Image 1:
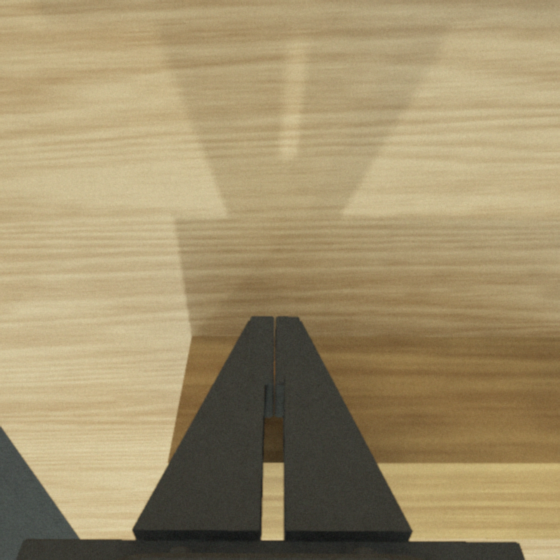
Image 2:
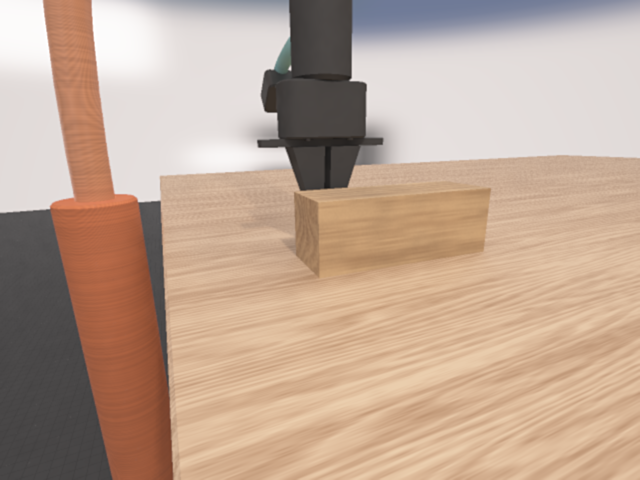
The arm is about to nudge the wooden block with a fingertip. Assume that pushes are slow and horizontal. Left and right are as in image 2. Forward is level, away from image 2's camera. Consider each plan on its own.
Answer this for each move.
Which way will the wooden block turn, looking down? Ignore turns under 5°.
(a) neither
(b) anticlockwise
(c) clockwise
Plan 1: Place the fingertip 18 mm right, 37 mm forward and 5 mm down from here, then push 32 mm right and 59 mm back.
a
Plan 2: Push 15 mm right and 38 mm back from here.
b
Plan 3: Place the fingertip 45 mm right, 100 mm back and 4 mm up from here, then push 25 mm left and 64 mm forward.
c
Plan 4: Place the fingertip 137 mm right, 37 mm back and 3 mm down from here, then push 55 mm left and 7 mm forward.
b
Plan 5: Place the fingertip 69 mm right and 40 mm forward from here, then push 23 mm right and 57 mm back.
c
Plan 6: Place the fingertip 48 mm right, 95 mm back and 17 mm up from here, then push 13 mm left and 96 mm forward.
c
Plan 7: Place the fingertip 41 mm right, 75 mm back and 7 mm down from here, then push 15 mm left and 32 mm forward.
c
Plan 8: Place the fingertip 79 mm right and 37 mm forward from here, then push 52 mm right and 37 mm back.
c
